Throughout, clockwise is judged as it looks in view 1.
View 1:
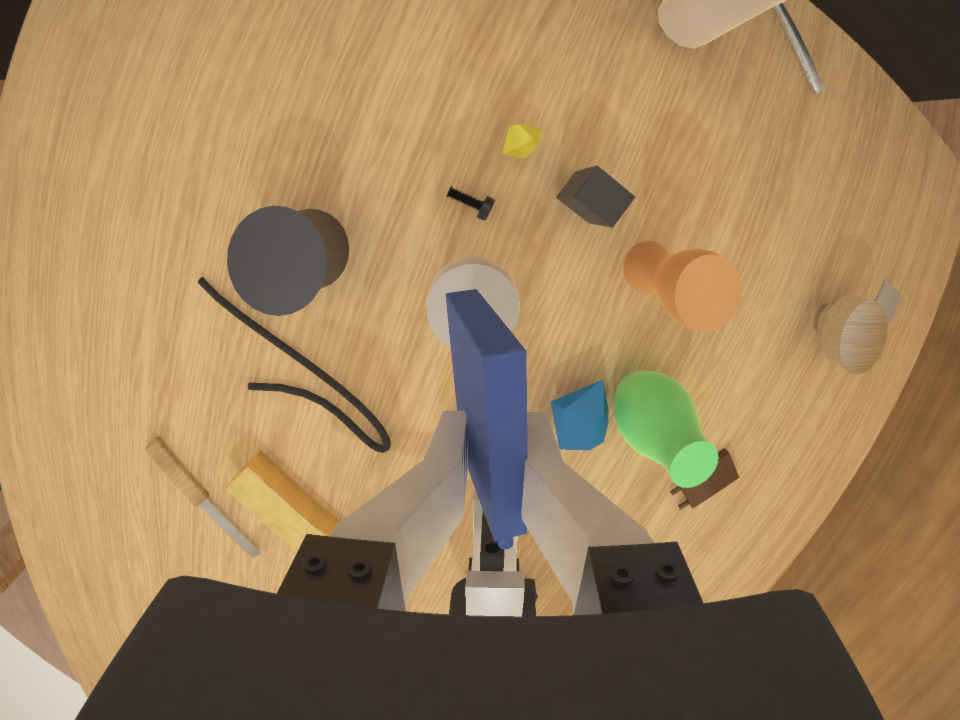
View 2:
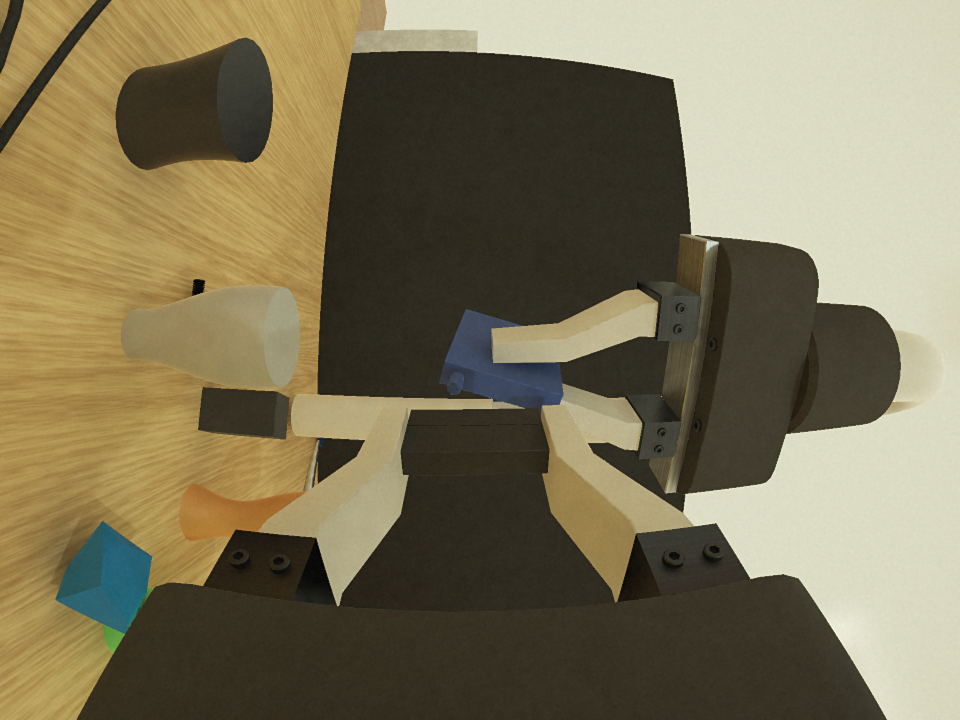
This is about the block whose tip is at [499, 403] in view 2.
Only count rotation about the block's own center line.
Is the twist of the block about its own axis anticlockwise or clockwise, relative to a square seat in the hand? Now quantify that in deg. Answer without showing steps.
Anticlockwise, 16 deg
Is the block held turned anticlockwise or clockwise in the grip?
Anticlockwise
